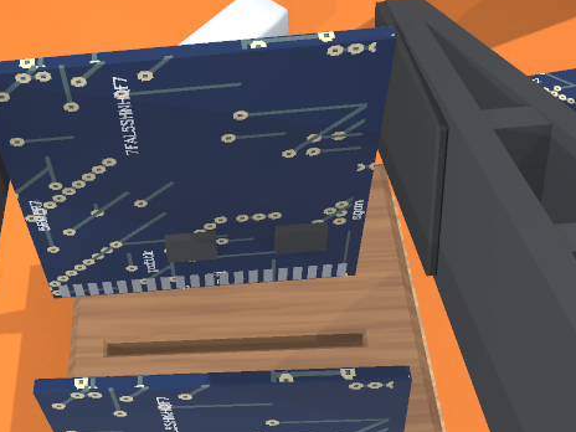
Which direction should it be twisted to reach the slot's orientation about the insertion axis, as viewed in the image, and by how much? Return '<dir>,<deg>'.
clockwise,3
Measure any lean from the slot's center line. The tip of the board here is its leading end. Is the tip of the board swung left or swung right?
It's swung left.
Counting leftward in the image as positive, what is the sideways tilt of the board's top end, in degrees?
-2°
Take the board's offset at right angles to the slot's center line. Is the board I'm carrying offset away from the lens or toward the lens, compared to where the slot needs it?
It's offset toward the lens.
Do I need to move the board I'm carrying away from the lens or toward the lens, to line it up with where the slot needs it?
I need to move it away from the lens.
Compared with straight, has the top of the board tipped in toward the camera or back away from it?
It has tipped 3 degrees in toward the camera.
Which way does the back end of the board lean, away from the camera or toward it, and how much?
Toward the camera, 3 degrees.
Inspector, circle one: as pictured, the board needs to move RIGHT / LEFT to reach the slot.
Right
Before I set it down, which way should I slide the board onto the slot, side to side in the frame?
Right
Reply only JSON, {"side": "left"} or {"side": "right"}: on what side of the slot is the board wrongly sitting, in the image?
{"side": "left"}
